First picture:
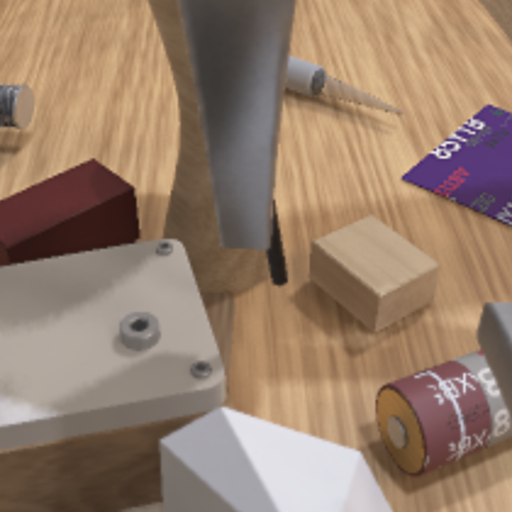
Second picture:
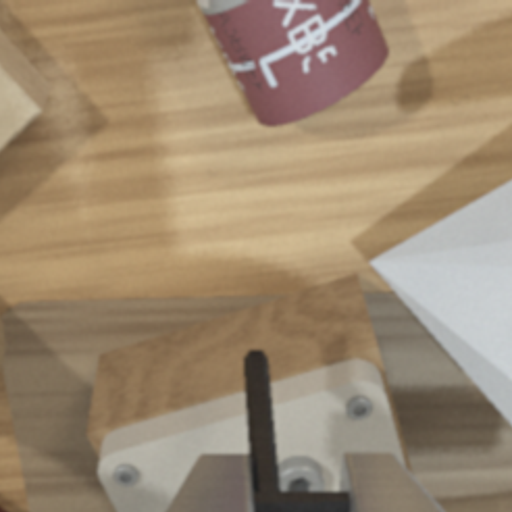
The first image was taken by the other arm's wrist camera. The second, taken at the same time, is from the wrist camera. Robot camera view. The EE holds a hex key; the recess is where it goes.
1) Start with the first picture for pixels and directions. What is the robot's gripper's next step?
Tilt the hex key's back end 9 degrees right, pivoting on its tip. Roll it 19 degrees counterclockwise, as seen from its back end. Shift the hex key 34.6 mm left and 5.0 mm toward the camera. Then push it straight in.
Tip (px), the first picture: (280, 281)
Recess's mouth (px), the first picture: (138, 324)
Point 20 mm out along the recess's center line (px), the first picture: (130, 259)
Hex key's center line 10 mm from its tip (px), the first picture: (274, 248)
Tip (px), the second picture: (255, 357)
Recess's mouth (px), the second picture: (299, 488)
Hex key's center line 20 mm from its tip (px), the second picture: (262, 439)
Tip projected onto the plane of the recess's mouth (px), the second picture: (253, 336)
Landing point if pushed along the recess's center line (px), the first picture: (279, 304)
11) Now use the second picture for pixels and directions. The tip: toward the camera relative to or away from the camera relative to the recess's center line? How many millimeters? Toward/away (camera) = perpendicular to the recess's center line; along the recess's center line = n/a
34.6 mm toward
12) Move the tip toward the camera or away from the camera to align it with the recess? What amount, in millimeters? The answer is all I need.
34.6 mm away
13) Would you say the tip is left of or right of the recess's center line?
Left
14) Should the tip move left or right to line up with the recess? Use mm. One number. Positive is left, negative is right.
-5.3
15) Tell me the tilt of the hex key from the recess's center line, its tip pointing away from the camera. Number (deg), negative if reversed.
-9
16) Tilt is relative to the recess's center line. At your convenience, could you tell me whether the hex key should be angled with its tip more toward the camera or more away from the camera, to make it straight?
Away
